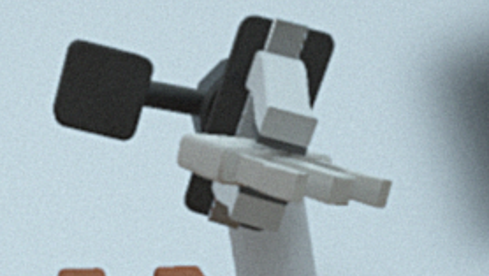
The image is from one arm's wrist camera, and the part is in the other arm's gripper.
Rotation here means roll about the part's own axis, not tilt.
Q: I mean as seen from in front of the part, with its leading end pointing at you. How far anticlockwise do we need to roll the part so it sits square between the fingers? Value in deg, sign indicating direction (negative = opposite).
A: -5.1
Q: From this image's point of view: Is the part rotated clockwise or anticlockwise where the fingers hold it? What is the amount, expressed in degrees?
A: 5.1° anticlockwise
